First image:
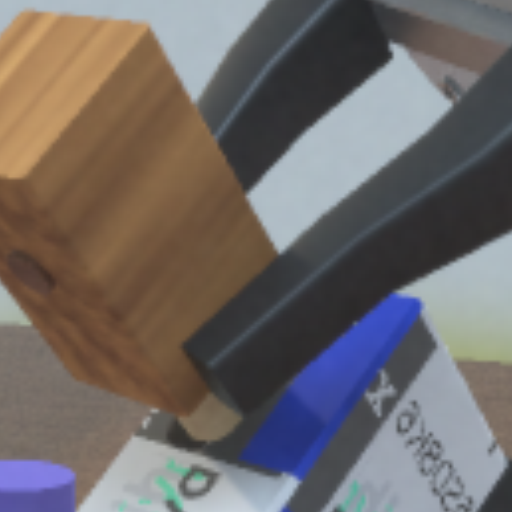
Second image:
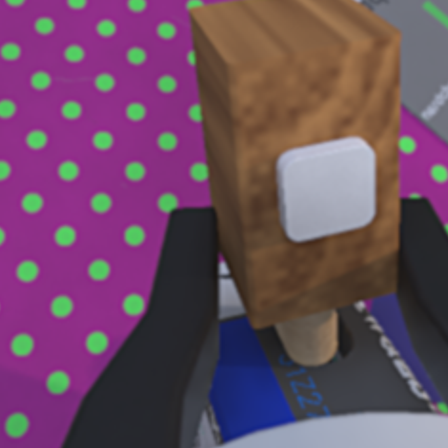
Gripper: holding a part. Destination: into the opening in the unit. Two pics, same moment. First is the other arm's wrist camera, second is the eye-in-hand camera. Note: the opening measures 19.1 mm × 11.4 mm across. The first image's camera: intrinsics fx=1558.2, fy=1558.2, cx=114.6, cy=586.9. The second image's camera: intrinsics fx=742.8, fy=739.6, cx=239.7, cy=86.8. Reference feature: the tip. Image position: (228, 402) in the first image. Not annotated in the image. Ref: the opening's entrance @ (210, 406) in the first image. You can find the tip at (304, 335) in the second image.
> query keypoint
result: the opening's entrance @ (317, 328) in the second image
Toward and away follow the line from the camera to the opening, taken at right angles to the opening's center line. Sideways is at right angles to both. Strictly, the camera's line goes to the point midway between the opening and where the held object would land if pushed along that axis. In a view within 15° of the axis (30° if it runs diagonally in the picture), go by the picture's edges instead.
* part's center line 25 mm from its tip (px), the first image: (164, 305)
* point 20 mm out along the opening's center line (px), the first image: (156, 329)
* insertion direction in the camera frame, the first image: [0.49, 0.55, 0.67]
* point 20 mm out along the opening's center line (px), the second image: (317, 251)
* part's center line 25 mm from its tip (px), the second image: (299, 237)
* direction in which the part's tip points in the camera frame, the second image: [0.08, 0.91, 0.41]
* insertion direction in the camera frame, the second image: [0.04, 0.91, 0.41]
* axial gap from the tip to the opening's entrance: 0 mm
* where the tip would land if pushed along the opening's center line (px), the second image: (304, 336)
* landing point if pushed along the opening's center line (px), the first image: (229, 403)

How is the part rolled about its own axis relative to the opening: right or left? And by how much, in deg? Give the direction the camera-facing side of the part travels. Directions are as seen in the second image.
2° left

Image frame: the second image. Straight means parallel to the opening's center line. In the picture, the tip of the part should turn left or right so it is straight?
left

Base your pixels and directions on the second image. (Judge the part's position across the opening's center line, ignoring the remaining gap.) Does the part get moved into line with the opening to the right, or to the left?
right

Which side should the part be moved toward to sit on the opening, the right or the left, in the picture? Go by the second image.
right

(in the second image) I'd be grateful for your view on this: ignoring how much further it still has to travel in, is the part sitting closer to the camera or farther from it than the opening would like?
closer

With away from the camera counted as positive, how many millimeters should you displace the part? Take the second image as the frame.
3 mm

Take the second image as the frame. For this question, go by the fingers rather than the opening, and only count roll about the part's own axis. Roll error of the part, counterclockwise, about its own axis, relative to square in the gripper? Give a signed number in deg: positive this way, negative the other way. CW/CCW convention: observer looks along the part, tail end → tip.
14

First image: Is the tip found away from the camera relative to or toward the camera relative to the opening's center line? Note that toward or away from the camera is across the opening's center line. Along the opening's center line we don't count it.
toward
